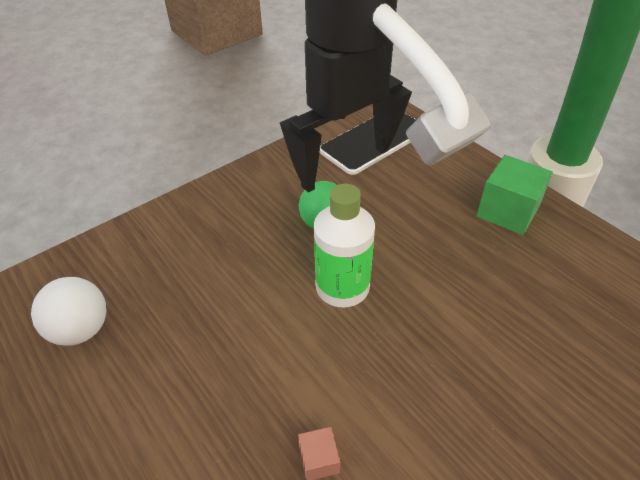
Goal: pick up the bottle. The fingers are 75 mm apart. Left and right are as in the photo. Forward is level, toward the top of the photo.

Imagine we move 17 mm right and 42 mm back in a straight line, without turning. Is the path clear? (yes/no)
yes
